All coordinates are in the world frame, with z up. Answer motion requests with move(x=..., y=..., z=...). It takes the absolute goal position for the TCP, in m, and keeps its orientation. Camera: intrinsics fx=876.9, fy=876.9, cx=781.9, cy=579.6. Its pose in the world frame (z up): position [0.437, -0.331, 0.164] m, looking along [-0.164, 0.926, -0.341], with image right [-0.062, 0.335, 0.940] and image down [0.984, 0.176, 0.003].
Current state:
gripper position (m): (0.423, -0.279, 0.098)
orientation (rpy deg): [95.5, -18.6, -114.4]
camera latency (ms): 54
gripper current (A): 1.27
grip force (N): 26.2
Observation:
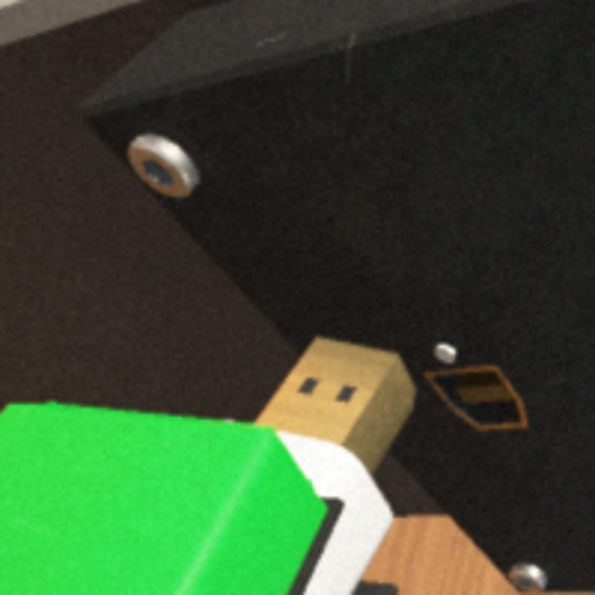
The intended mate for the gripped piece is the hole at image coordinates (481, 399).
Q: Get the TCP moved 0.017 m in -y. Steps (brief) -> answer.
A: Now at (0.423, -0.279, 0.098)
Move by (0.000, -0.017, 0.000)
x: 0.423 + 0.000 = 0.423
y: -0.279 - 0.017 = -0.296
z: 0.098 + 0.000 = 0.098
Final answer: move(x=0.423, y=-0.296, z=0.098)

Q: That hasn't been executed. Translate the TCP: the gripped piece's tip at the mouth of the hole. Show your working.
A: Now at (0.423, -0.279, 0.098)
Move by (-0.003, 0.014, 0.001)
x: 0.423 - 0.003 = 0.420
y: -0.279 + 0.014 = -0.265
z: 0.098 + 0.001 = 0.099
Final answer: move(x=0.420, y=-0.265, z=0.099)
